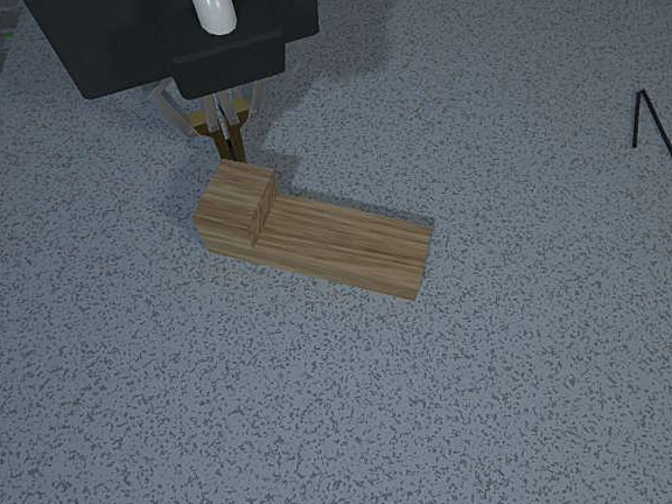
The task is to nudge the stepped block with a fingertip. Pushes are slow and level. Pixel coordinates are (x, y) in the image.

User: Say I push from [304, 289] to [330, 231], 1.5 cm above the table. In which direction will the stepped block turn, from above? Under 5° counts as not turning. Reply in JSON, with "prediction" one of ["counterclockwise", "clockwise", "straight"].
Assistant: {"prediction": "counterclockwise"}
